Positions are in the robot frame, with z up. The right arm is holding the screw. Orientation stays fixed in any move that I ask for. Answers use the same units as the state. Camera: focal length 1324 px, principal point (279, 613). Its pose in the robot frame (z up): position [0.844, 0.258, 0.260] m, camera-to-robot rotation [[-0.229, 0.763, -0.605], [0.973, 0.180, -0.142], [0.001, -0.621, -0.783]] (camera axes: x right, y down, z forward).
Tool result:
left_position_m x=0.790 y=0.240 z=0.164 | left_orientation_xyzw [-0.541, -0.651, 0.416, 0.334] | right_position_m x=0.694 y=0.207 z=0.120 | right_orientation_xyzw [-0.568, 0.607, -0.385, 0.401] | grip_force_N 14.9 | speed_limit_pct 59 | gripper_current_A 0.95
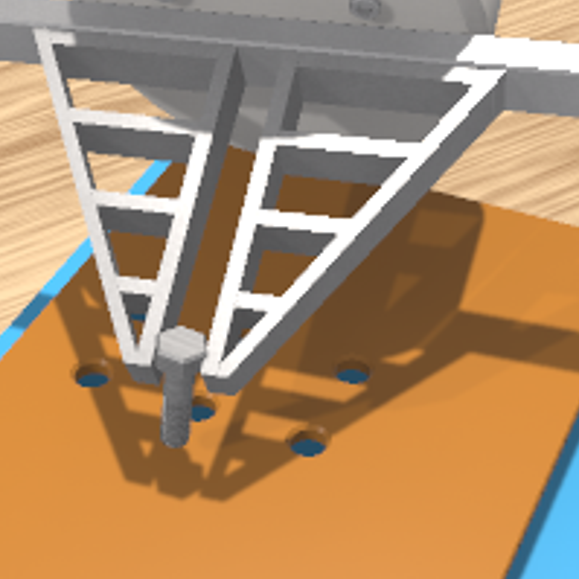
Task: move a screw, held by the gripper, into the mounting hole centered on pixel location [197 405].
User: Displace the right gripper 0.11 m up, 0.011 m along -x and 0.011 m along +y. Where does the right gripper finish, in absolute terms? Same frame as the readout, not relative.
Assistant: x=0.683 y=0.218 z=0.230
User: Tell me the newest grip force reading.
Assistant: 14.9 N
